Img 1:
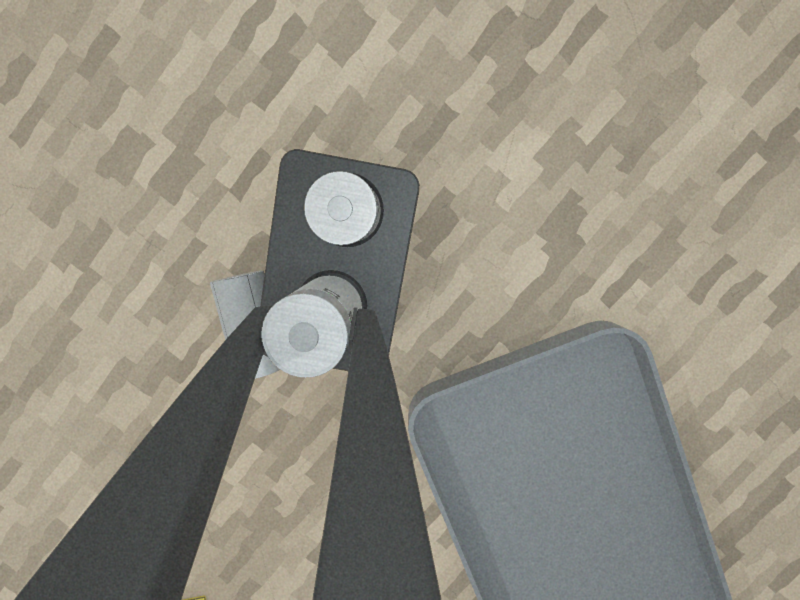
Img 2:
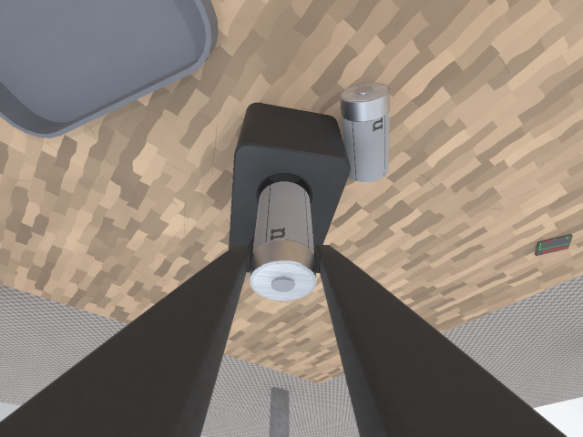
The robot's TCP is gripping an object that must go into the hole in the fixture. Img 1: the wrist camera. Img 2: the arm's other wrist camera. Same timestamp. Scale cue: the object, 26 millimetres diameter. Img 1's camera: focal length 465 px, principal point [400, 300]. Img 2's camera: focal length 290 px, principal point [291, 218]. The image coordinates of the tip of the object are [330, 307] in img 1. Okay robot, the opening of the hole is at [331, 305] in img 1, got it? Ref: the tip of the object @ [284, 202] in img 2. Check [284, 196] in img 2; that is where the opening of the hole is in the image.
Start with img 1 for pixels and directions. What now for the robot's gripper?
It's lined up and straight, so guide it straight in.
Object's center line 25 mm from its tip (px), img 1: [319, 319]
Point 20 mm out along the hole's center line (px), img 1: [323, 314]
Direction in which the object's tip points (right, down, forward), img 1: [0.01, -0.16, 0.99]
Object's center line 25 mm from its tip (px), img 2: [283, 236]
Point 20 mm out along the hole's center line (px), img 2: [284, 222]
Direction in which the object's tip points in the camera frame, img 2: [-0.01, -0.67, 0.75]
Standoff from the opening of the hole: 4.5 mm
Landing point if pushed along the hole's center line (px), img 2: [284, 196]
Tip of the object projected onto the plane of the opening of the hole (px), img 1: [331, 305]
